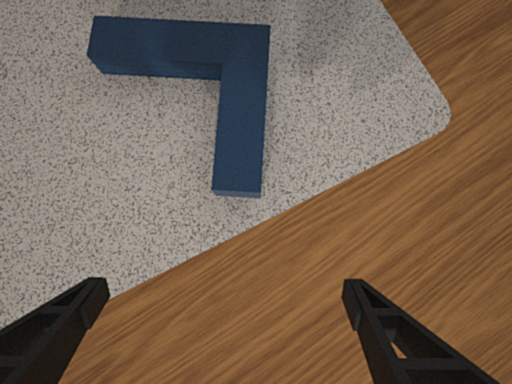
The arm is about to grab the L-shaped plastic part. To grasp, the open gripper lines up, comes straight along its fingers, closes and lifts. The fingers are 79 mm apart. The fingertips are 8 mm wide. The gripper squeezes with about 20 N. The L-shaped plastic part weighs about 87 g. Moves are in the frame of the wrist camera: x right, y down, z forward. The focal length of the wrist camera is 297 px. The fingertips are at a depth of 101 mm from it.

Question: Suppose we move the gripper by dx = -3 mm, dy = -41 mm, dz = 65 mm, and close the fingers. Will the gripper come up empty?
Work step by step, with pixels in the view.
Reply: Open fingertips: [161, 175] and [303, 176]
Their height above the table: 16 mm
Way in: clear.
The fingers overlap it by 7 mm from their tips.
Width at the pads: 27 mm
Once gripped, the pads press on it about 5° from head-on.
Weight: about 87 g
Center of mass: [206, 83]
The pads can hold that.
Answer: No.

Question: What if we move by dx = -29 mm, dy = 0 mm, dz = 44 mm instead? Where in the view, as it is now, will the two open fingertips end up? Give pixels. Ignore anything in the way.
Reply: [93, 257] and [255, 258]

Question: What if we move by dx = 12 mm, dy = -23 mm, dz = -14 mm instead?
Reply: [127, 221] and [398, 223]
